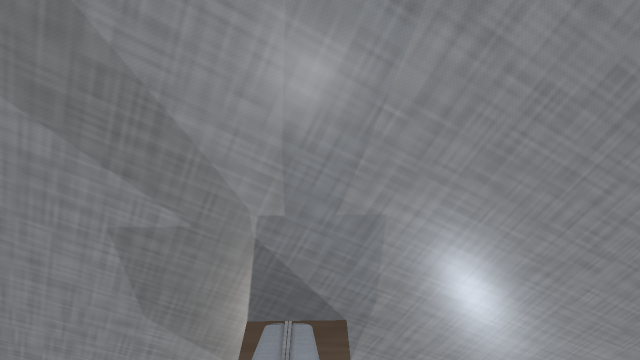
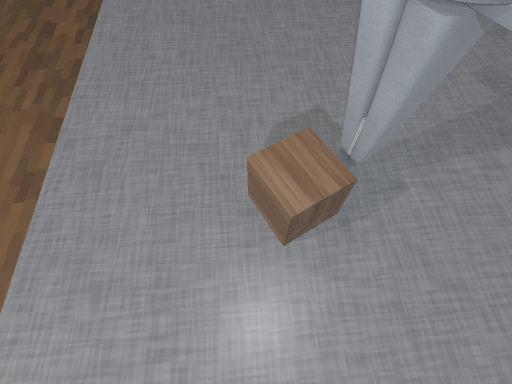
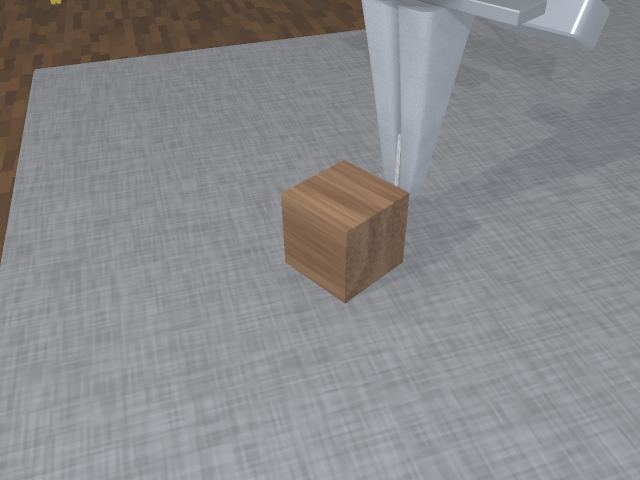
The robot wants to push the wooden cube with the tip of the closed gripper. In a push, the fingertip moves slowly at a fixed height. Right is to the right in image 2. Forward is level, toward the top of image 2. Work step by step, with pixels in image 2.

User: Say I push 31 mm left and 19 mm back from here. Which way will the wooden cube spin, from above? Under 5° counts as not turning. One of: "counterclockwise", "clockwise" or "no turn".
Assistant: Center of mass: (296, 187)
Path: (353, 155) to (310, 178)
The line of the push goes through the center of mass.
That leaves almost no lever to turn it.
Answer: no turn
